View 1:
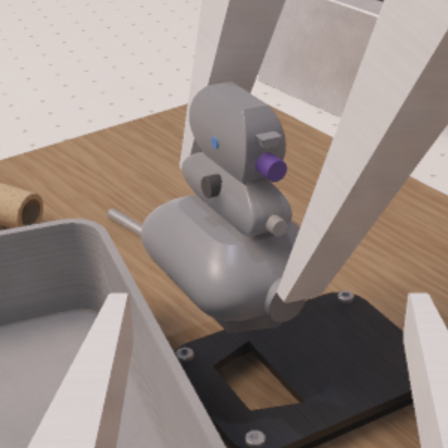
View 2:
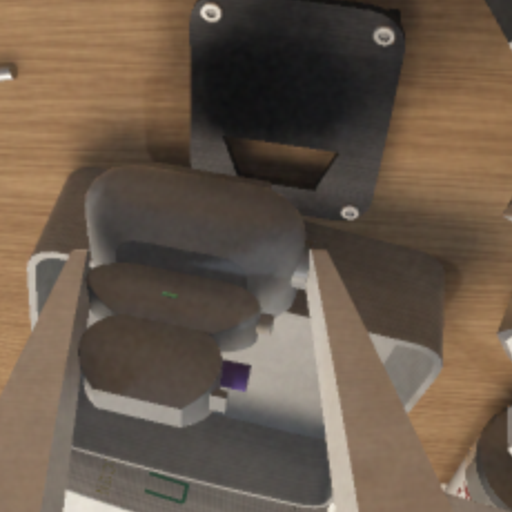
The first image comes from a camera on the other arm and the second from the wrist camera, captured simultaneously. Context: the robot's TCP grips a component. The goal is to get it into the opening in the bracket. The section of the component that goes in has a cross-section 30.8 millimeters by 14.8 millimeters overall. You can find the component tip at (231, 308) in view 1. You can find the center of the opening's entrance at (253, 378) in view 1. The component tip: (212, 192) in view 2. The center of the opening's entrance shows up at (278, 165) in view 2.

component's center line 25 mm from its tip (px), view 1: (233, 234)
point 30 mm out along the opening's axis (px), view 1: (256, 294)
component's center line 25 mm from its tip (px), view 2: (187, 263)
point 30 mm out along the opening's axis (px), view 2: (261, 248)
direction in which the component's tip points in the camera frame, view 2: [0.24, -0.69, 0.68]
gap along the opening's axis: 14.9 mm
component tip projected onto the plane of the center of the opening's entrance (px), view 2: (223, 153)
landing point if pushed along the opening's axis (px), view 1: (231, 348)

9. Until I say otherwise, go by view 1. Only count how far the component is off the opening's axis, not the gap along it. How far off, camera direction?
13.6 mm too far from the camera.

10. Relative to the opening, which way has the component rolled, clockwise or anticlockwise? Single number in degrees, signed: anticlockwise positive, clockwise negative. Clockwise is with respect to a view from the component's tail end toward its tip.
0

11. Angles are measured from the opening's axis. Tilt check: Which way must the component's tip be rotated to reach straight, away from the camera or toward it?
The tip must be rotated 3° away from the camera.

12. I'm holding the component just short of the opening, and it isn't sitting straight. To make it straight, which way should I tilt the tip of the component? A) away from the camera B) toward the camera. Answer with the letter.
A
